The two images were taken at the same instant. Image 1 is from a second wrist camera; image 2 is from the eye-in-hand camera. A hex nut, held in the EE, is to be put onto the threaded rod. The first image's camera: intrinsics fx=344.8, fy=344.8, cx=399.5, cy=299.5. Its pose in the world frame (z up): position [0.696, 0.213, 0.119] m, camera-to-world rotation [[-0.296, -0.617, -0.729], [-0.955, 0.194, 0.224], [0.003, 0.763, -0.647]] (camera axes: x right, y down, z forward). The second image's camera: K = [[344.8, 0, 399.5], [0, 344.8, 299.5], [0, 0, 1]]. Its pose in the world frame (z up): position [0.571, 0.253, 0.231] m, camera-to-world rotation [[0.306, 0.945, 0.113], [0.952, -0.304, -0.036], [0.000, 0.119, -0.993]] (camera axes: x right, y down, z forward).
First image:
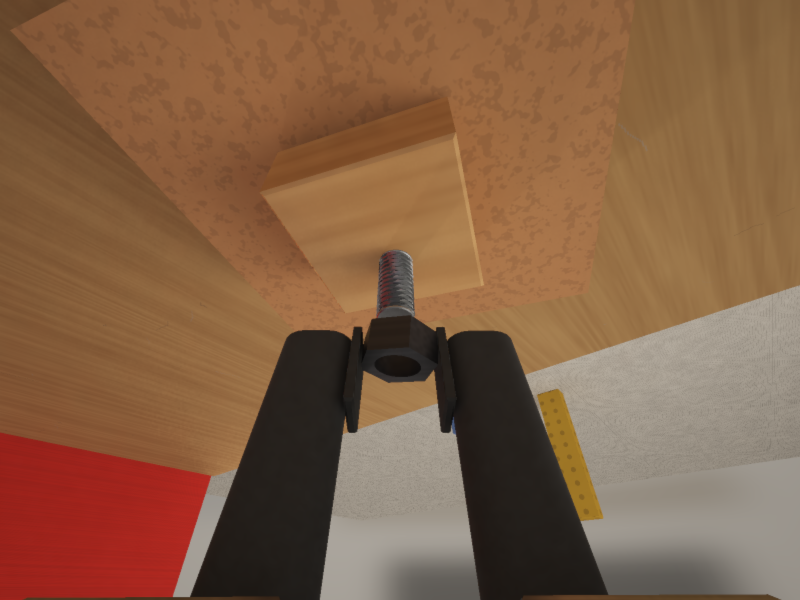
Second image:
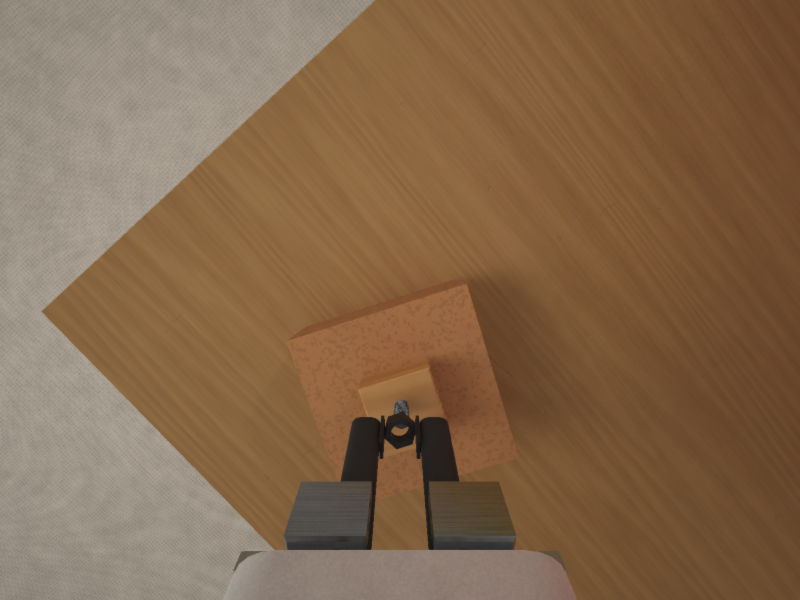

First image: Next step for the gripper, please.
Swing the hex nut's tail end 5 degrees right and 2 degrees to the near side, pivoting on its leading end. Shift the hex nut 1.0 mm left. Then slide it straight on.
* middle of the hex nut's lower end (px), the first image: (400, 334)
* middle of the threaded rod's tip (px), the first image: (395, 319)
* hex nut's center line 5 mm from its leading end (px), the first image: (398, 357)
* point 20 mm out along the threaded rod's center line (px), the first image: (394, 416)
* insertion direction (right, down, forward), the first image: [0.00, -0.76, 0.65]
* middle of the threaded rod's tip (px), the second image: (401, 421)
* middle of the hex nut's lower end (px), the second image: (399, 426)
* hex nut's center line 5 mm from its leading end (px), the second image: (400, 431)
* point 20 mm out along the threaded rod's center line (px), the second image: (401, 444)
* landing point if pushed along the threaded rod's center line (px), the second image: (399, 422)
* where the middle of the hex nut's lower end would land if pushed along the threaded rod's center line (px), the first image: (400, 317)
